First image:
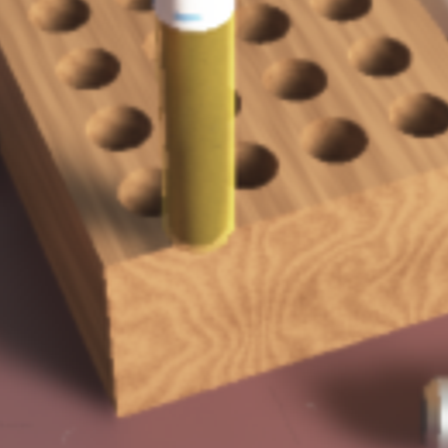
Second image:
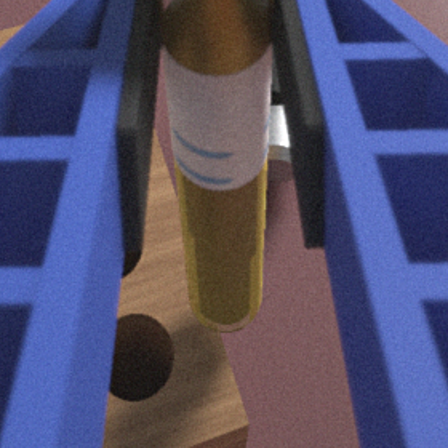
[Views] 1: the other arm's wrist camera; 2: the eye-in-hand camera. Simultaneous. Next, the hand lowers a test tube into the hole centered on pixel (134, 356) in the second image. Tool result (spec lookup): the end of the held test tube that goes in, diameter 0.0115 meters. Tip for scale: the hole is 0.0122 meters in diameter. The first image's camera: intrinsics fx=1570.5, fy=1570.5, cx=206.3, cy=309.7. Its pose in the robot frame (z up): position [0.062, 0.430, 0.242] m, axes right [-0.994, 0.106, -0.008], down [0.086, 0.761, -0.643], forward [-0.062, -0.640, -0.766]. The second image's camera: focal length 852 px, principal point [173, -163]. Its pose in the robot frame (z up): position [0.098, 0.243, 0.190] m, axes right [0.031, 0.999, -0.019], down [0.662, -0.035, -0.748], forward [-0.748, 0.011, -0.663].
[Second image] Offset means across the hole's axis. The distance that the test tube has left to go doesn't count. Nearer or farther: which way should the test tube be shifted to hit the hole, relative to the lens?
Nearer

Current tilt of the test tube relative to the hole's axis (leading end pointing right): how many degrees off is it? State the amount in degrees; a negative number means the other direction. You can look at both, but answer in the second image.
2

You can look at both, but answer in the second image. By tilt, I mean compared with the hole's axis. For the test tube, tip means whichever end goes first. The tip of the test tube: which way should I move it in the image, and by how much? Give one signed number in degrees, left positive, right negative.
2°
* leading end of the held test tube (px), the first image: [198, 231]
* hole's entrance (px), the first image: [152, 191]
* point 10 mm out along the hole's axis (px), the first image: [150, 151]
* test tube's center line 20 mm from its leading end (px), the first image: [196, 142]
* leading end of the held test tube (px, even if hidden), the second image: [224, 295]
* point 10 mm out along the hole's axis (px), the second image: [131, 332]
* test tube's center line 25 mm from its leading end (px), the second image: [222, 224]
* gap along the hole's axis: 4.4 mm
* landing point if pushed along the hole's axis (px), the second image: [224, 305]
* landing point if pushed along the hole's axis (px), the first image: [198, 248]

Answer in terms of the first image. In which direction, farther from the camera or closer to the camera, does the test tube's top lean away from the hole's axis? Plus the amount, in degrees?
2° farther
